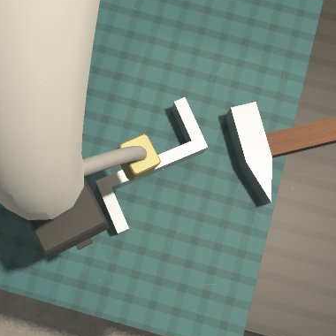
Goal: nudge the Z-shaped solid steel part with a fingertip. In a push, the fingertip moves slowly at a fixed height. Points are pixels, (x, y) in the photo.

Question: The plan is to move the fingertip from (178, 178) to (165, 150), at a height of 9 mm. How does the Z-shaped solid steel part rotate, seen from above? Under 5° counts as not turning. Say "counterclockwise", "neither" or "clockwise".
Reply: counterclockwise
